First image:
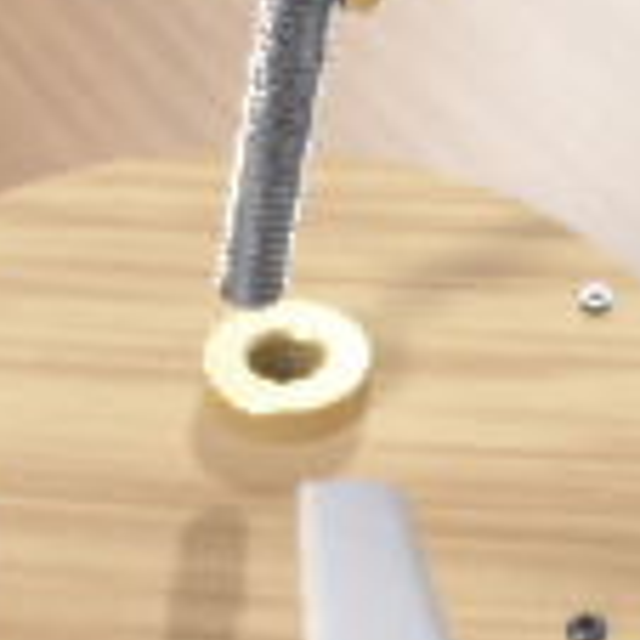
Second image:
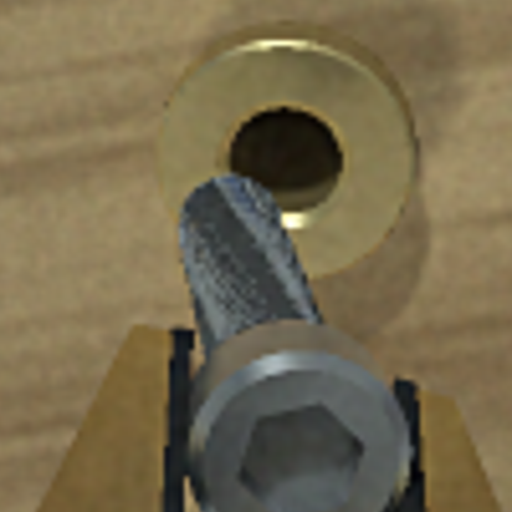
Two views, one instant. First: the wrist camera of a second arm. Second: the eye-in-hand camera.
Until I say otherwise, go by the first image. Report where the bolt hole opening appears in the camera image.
(285, 354)
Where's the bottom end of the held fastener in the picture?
(249, 294)
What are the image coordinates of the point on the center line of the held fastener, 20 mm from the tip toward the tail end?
(273, 152)
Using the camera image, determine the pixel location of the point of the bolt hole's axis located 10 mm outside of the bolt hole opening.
(282, 290)
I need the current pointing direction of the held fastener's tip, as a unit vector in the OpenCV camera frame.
[-0.19, 0.90, 0.39]
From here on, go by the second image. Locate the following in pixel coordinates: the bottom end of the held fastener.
(228, 223)
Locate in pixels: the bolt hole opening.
(284, 165)
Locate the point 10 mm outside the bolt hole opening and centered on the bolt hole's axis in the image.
(276, 208)
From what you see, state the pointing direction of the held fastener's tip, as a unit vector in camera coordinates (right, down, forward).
[-0.13, -0.25, 0.96]
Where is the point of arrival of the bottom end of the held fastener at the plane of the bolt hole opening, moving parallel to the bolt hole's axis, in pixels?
(238, 181)
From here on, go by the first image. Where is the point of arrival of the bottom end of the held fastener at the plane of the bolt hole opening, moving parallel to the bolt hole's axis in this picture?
(252, 356)
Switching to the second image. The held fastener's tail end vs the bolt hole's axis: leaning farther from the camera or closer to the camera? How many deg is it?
8° closer
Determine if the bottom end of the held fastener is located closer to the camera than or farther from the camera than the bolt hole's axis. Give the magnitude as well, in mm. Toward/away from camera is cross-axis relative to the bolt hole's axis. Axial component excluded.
2.1 mm farther
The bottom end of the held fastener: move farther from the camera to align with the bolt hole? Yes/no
No
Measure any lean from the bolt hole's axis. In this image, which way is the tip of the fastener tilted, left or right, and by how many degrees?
Left, 7 degrees
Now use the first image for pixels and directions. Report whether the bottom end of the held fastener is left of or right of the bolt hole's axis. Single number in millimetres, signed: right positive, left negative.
-3.9
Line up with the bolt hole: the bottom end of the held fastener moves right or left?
Right
